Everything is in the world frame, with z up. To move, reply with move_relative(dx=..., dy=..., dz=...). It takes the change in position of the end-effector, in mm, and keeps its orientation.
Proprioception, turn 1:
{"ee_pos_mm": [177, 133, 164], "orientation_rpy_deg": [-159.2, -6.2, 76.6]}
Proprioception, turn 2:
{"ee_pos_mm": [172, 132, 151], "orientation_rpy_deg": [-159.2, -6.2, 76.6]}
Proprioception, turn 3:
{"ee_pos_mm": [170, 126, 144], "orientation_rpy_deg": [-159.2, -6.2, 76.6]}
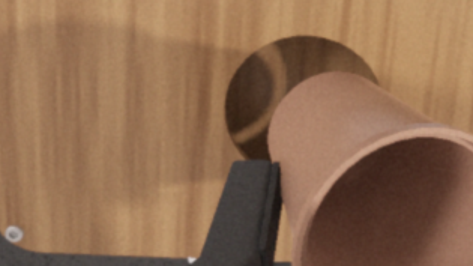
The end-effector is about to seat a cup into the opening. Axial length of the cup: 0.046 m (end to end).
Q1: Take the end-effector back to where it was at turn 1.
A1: move_relative(dx=7, dy=7, dz=20)
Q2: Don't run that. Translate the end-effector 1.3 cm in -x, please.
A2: move_relative(dx=-13, dy=0, dz=0)
